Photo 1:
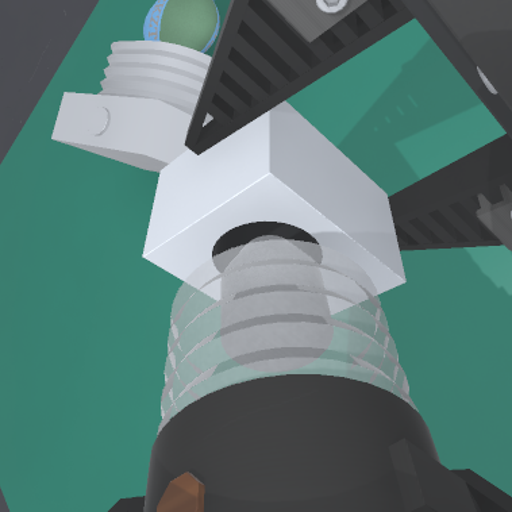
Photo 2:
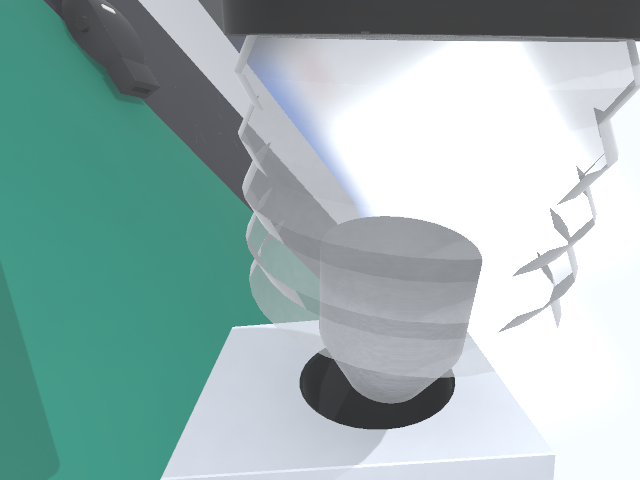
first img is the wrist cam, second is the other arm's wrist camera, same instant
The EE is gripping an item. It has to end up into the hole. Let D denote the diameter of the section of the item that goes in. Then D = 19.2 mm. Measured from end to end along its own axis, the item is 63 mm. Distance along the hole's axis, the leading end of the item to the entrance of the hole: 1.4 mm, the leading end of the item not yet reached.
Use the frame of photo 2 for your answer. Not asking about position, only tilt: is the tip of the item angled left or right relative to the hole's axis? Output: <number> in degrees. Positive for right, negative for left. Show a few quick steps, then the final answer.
Tip at [384, 371]
30 mm back along its center line: [407, 170]
If it were straight, that would be at [372, 162]
The difference has a component of 32.1 px right
At about 8.59 px/mm, that's 32.1 / 8.59 = 3.7 mm
Its rear end leans asin(3.7 / 30) = 7° that way, so its tip points left
Answer: -7
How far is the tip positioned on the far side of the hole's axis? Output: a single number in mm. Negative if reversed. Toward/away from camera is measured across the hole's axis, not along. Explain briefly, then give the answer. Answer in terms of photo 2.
Photo 2: tip at [384, 371], hole at [375, 374]
Photo 1: tip at [268, 257], hole at [266, 257]
Let g be the gap along the axis, d the offset away from photo 2's camera, and s the offset to the right in photo 2
s ≈ 1.4 mm
In photo 2 it looks 0.3 mm out along the axis: 0.83 g + 0.56 d - 0.01 s = 0.3
In photo 1 it looks 0.3 mm across the axis (right is positive): -0.8 d - 0.6 s = 0.3
Solving: g = 1.3 mm, d = -1.4 mm
Answer: -1.4
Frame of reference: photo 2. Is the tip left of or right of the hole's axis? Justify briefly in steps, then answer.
Tip at [384, 371], hole at [375, 374]
Gap along the axis ≈ 1.4 mm
Pushed straight in, it lands at [385, 380]
Its miss has a component of 9.7 px right
Scale that way ≈ 6.82 px/mm
Offset = 9.7 / 6.82 = 1.4 mm
Answer: right
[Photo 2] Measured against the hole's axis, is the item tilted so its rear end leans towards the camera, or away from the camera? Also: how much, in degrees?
10° towards
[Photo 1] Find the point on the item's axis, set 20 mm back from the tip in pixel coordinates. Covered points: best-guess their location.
[276, 333]
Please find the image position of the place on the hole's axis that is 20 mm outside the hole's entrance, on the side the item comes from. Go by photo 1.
[266, 346]
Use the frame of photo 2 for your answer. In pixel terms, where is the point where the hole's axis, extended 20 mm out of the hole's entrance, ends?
[366, 246]
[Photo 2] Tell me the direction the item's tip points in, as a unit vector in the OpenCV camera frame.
[-0.01, 0.90, 0.44]
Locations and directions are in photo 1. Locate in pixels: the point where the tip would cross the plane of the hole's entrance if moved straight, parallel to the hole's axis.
[268, 251]
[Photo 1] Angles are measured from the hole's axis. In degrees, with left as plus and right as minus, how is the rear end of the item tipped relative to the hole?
-4°
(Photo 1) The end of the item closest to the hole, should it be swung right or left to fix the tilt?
It should be swung right.
